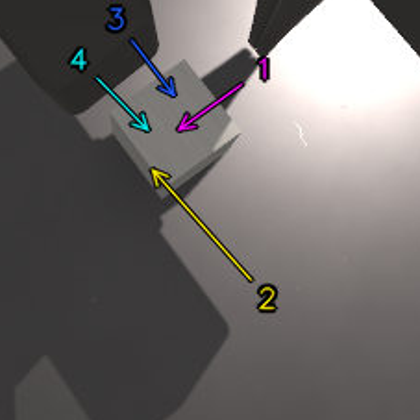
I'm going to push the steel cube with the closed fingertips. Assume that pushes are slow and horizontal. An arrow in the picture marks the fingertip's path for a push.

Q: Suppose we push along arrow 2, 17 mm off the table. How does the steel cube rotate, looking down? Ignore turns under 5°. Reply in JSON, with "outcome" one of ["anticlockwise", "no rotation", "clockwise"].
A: {"outcome": "clockwise"}
